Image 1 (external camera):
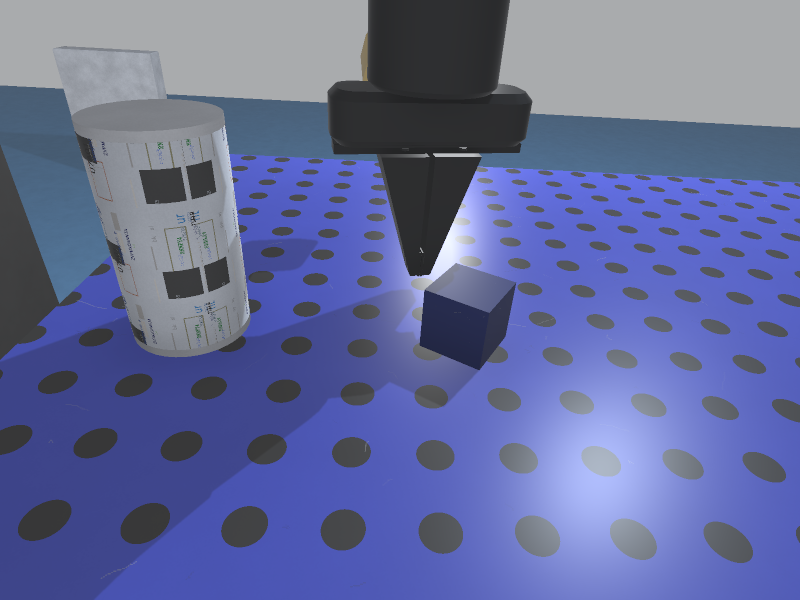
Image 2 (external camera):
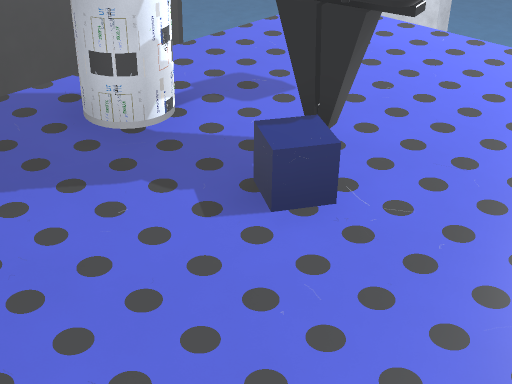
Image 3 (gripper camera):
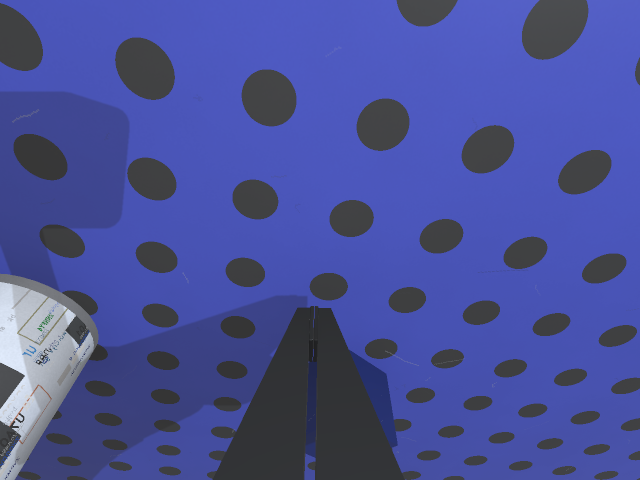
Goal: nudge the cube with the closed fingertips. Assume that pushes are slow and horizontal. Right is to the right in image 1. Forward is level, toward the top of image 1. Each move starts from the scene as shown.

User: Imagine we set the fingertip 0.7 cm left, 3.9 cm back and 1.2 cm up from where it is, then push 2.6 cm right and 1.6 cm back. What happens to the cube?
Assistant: It slides along with almost no turn.

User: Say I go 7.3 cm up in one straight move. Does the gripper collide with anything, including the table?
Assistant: No

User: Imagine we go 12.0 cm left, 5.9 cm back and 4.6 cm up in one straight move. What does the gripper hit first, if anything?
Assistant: The can

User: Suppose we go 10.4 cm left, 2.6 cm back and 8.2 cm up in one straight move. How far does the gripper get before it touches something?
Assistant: About 12.1 cm

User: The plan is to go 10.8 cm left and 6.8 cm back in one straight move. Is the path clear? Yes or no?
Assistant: No
